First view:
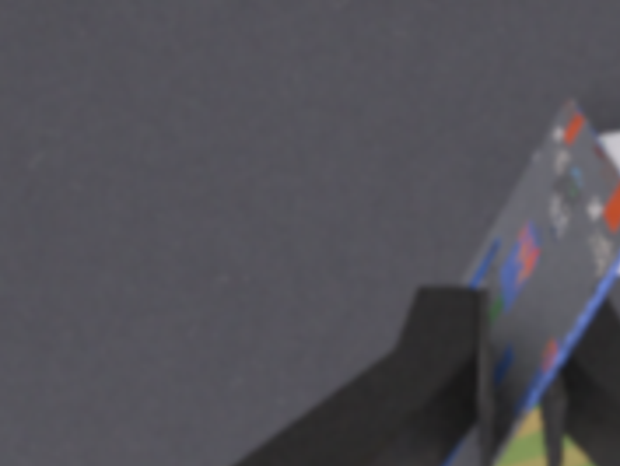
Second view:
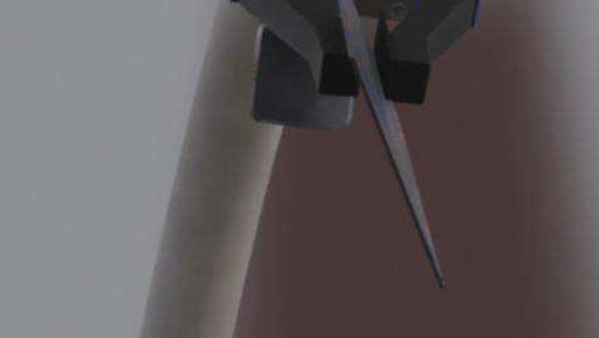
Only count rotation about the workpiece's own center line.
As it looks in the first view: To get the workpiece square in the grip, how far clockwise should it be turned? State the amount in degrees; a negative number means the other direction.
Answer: -28
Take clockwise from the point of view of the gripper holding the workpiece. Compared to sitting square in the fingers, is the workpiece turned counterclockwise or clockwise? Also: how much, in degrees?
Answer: 28° clockwise
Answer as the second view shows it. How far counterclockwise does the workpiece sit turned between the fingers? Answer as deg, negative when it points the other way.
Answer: 28
